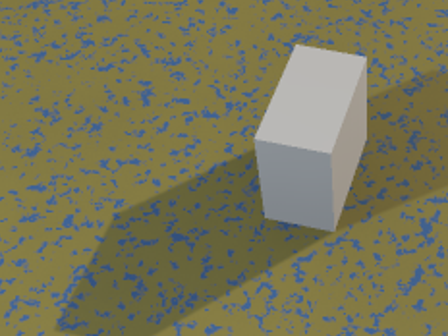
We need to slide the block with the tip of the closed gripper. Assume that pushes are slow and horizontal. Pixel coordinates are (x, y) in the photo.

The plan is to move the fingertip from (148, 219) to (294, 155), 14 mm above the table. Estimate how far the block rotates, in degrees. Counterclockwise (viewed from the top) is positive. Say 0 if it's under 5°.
29
